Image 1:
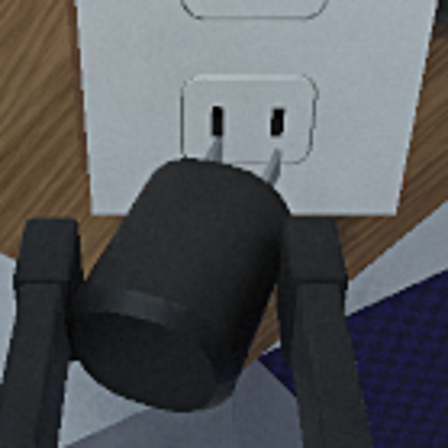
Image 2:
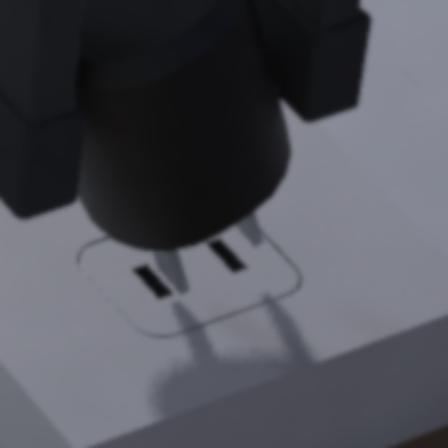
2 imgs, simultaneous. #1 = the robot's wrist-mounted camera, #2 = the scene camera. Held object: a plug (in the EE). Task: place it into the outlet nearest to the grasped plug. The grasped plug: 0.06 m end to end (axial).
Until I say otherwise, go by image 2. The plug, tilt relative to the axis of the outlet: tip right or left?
right

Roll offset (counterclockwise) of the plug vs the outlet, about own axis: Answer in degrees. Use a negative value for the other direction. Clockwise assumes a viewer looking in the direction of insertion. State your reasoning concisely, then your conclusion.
Across its tip, its midline runs from (170, 283) to (252, 230)
Matched to the outlet, that would run from (170, 283) to (252, 230)
So it's rolled about 0°
Final answer: 0

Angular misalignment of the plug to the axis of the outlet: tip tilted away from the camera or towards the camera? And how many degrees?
14° away

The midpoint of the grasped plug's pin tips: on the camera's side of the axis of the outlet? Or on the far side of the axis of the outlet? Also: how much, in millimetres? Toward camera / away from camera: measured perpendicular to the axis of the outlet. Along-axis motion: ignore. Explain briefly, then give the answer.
Image 2: tip at (211, 257), outlet at (189, 268)
Image 1: tip at (248, 154), outlet at (247, 122)
Let g be the gap along the axis, d the offset away from image 2's camera, and s the offset to the right in image 2
s ≈ 2.8 mm
In image 2 it looks 2.0 mm out along the axis: 0.76 g + 0.65 d = 2.0
In image 1 it looks 6.8 mm out along the axis: 0.54 g - 0.58 d + 0.6 s = 6.8
Solving: g = 5.7 mm, d = -3.6 mm
Final answer: 3.6 mm to the camera's side

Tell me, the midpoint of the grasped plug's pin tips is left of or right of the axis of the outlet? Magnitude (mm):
2.8 mm right

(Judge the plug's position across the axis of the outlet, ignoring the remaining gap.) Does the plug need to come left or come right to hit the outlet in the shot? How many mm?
Left, 2.8 mm
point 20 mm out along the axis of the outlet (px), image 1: (254, 177)
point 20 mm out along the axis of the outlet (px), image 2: (203, 161)
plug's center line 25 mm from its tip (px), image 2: (179, 150)
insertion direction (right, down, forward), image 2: [-0.08, 0.74, 0.67]
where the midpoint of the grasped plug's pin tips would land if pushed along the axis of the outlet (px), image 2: (207, 286)
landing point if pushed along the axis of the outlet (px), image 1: (247, 139)

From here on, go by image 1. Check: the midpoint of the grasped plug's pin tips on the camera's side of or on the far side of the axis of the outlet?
far side
